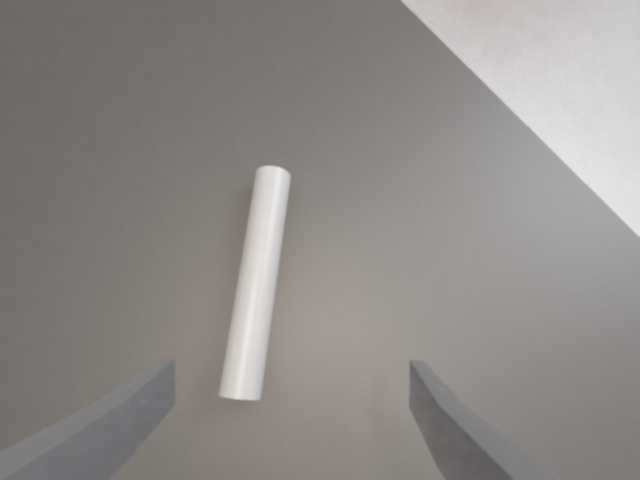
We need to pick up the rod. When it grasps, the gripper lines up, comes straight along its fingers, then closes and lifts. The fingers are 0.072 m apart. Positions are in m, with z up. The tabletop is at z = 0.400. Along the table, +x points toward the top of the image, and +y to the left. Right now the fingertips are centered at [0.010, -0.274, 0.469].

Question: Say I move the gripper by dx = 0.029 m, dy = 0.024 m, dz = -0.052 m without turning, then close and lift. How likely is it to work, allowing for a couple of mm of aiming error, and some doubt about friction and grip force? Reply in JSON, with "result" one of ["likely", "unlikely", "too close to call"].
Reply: {"result": "too close to call"}

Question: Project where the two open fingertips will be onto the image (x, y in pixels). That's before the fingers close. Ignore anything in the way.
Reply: [171, 309] and [327, 311]
